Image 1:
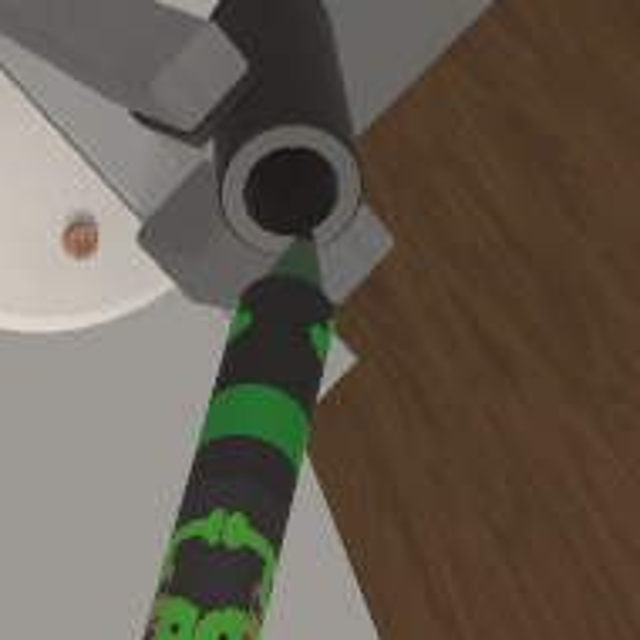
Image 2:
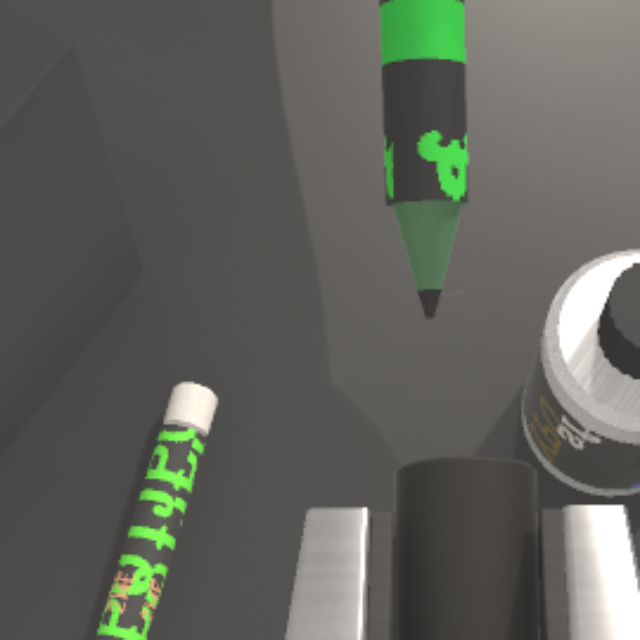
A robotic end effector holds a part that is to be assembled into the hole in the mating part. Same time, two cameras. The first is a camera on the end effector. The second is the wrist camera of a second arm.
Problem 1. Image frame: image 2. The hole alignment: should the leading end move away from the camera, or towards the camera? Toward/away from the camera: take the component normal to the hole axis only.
Towards
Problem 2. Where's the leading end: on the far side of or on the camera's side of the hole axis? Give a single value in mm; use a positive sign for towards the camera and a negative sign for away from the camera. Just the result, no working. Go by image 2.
-3.3
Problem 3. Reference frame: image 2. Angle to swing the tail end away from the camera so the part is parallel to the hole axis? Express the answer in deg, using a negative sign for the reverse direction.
17
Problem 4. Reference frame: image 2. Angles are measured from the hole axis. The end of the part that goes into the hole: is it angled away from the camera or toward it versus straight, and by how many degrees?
Away from the camera, 17°
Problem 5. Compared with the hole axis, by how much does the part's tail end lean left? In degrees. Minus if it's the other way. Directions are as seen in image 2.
1
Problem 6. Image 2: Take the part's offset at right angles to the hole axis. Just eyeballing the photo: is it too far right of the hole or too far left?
It's too far left.
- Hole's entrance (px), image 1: (291, 191)
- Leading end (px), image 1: (308, 229)
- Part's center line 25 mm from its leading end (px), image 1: (260, 413)
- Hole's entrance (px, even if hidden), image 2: (465, 469)
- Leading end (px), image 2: (430, 318)
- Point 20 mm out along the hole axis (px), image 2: (463, 283)
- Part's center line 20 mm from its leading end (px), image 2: (425, 128)
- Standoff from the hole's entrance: 17.2 mm
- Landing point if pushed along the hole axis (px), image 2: (431, 475)
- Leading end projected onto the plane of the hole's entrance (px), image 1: (294, 145)
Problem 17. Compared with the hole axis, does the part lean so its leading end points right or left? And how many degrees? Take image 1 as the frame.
15° right
